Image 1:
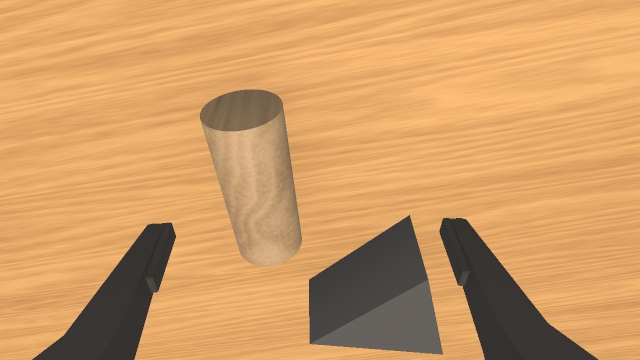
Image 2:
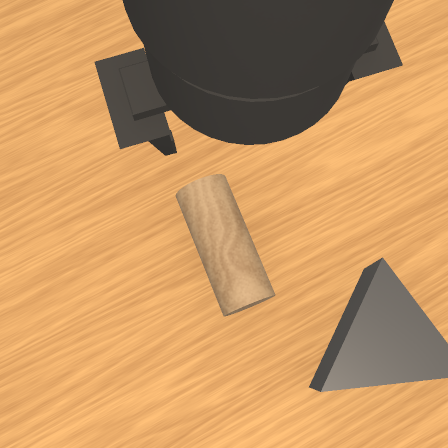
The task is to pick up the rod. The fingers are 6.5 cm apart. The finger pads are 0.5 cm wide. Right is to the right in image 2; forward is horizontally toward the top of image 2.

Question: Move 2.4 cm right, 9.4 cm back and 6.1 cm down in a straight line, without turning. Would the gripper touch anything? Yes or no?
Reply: Yes
